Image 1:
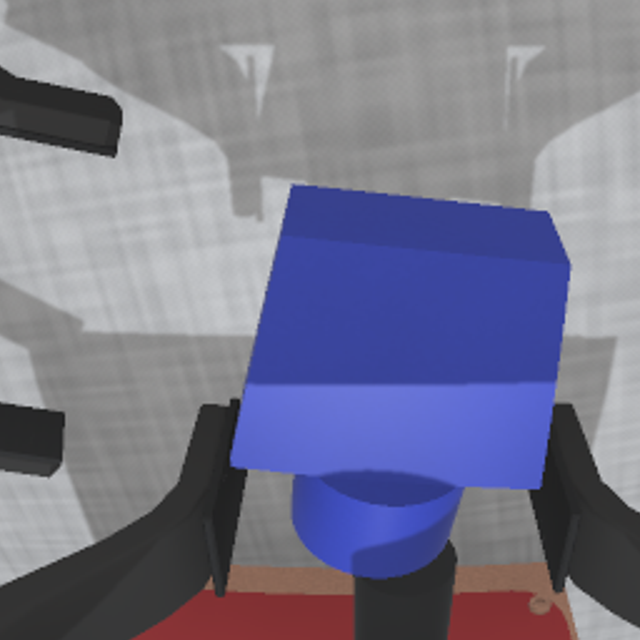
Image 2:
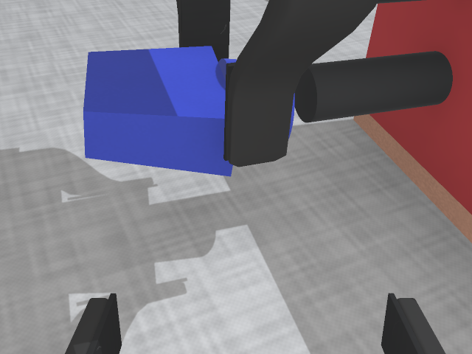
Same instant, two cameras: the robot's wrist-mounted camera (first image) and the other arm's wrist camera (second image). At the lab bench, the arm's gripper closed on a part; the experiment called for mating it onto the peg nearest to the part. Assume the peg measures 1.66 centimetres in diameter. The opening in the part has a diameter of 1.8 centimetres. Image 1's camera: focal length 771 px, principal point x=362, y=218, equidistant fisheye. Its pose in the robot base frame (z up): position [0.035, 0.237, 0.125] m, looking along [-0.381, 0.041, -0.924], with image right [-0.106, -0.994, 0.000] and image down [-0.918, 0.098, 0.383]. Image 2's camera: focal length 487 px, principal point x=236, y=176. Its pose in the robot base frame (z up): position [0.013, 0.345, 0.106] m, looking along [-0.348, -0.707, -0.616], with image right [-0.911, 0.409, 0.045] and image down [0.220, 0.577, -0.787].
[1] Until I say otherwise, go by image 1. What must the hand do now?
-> Tilt the part's rear end 7° left and 6° farther from the camera, pivoting on its leading end. Shift the part 5 mm right. Then guide it straight on.

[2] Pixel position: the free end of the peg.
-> x=405, y=557

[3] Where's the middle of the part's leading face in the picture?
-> x=371, y=513

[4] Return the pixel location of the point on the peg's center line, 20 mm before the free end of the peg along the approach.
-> x=409, y=464

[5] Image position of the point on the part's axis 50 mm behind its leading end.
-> x=425, y=226

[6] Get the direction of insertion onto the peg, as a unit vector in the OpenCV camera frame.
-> [0.00, 0.92, 0.38]

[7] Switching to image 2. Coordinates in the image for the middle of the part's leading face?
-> x=278, y=107

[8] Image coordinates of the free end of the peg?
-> x=304, y=94

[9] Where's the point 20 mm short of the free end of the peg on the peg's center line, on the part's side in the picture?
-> x=238, y=102

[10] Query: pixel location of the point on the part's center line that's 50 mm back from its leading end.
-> x=89, y=101

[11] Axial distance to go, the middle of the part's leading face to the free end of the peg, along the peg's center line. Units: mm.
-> 10 mm

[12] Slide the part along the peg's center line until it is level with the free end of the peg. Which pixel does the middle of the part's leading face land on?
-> x=311, y=103

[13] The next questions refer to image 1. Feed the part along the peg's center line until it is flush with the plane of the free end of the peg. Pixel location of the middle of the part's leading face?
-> x=371, y=557

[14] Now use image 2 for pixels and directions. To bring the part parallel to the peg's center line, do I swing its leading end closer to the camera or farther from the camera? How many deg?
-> farther, 3°

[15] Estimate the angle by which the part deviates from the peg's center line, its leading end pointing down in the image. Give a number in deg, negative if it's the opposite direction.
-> 9

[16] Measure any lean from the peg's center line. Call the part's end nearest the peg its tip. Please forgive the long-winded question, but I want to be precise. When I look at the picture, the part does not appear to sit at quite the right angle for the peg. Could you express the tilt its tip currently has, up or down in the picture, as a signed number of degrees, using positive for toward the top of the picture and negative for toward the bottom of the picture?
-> -9°
